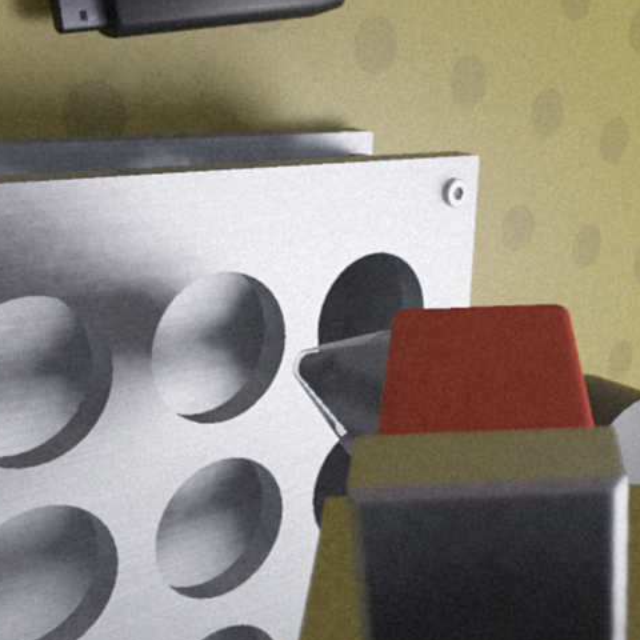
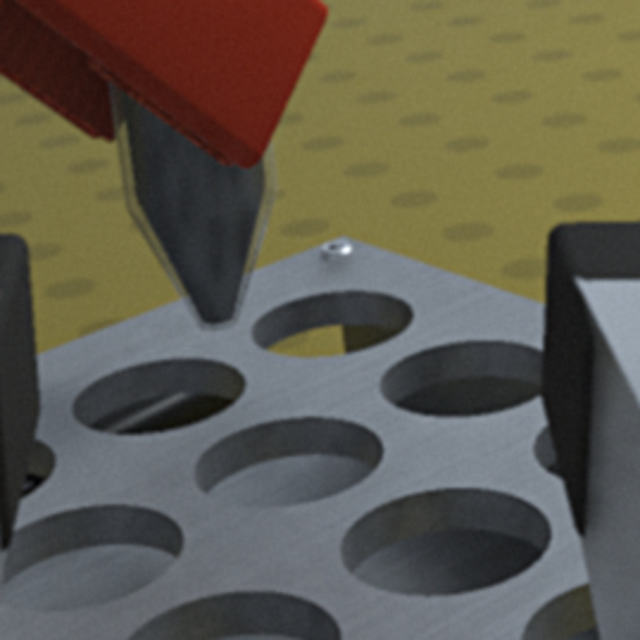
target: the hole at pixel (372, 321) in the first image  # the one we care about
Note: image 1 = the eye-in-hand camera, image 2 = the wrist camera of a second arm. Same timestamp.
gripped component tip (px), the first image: [305, 364]
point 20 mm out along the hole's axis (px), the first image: [464, 353]
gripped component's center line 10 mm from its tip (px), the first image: [353, 383]
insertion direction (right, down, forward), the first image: [-0.77, -0.28, 0.57]
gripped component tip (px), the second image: [218, 324]
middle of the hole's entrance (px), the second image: [332, 322]
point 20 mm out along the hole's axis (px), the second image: [313, 181]
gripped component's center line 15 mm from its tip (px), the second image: [203, 211]
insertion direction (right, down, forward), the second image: [0.12, 0.94, 0.32]
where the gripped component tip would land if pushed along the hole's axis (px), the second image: [225, 374]
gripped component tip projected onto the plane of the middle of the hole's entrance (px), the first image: [274, 352]
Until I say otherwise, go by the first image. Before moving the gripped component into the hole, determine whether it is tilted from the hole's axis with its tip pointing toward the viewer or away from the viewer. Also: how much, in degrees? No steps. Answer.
1° toward
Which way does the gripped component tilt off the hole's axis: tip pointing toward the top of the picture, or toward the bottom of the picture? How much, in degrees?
1° down
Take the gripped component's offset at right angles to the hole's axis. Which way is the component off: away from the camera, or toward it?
toward
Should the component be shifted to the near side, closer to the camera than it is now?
No
